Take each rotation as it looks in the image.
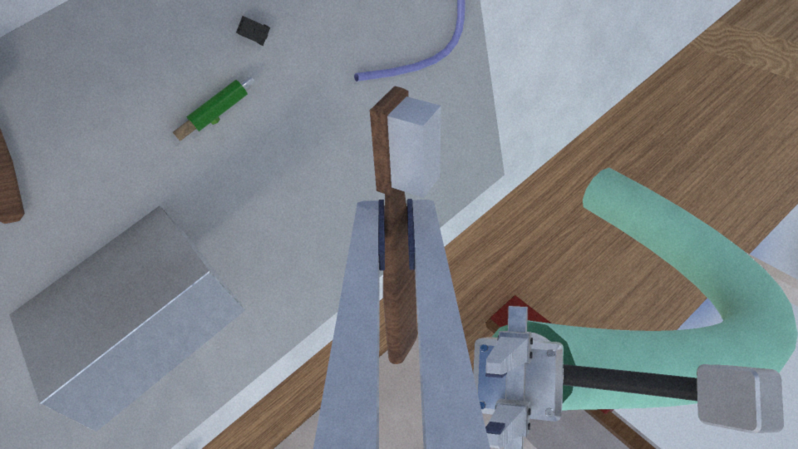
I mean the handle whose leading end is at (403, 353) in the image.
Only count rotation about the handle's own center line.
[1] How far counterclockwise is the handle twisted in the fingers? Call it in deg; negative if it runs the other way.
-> -30.1
